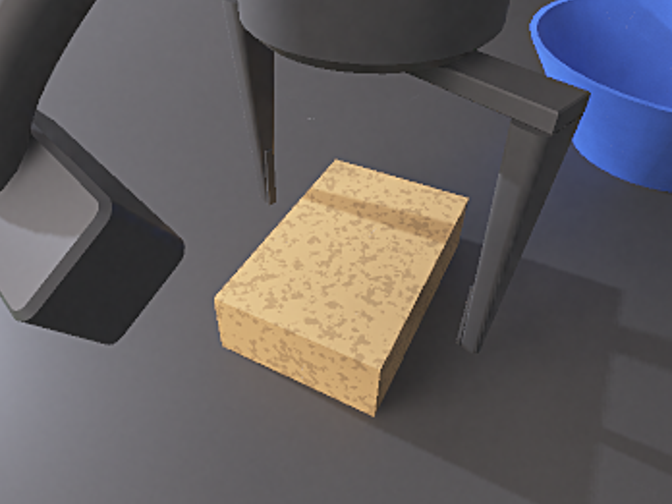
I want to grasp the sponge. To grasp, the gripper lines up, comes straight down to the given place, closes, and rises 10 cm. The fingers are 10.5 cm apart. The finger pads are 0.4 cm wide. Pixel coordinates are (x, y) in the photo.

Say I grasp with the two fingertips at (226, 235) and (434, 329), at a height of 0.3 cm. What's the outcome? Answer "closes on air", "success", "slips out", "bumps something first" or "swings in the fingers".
success
